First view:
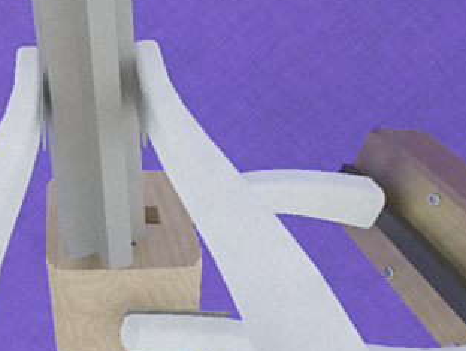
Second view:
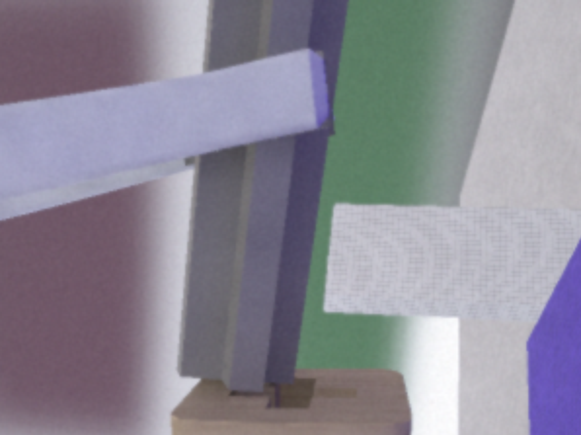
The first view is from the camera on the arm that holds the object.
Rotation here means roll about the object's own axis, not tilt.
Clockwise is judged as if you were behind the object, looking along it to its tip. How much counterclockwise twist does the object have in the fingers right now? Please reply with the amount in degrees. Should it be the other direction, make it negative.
20

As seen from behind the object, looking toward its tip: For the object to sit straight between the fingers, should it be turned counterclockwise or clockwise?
Clockwise

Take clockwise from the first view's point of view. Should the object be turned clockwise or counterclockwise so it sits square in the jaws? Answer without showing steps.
Clockwise

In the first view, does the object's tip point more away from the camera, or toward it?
Away

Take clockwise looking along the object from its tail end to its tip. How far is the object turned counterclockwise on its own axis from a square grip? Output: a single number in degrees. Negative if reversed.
20
